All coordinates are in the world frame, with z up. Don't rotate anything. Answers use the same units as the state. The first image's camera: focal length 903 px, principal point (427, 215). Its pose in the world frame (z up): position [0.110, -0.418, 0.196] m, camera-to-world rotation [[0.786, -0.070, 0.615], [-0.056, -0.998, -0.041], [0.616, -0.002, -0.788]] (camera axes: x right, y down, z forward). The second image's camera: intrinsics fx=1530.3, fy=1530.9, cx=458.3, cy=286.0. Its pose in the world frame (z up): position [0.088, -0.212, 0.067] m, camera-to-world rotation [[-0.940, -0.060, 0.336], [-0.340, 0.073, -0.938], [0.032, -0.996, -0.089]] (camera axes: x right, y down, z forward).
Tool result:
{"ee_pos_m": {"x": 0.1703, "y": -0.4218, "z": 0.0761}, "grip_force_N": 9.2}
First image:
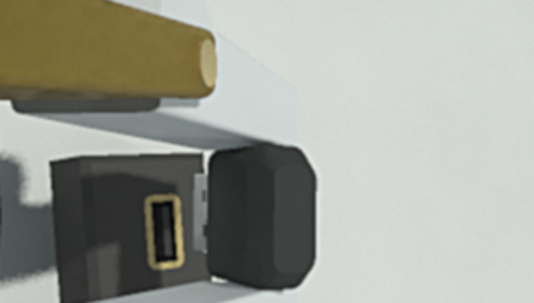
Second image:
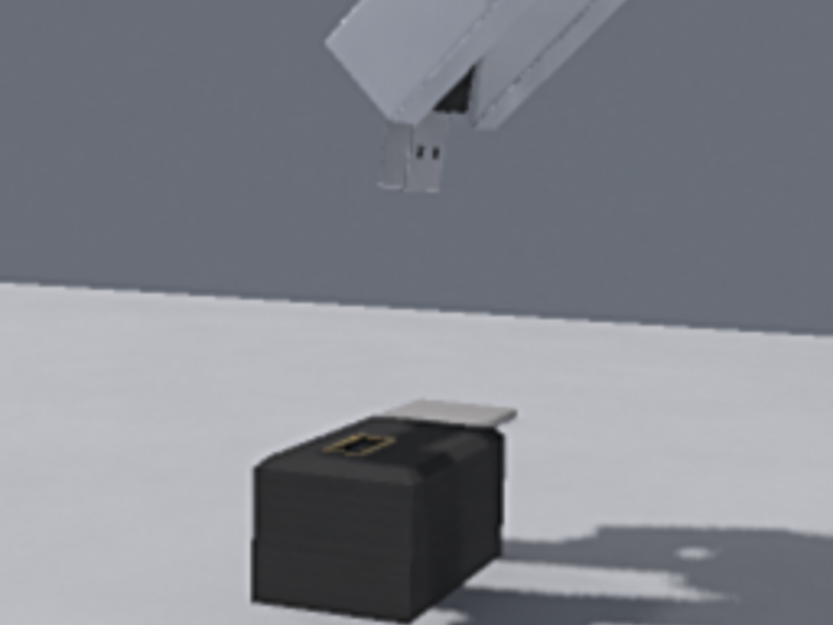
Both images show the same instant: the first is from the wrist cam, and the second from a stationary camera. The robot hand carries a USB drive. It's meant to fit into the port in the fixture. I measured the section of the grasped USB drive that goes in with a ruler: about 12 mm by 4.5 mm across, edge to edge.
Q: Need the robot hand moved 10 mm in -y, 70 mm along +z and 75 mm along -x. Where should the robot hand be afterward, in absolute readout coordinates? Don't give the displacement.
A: {"x": 0.0953, "y": -0.4318, "z": 0.1461}
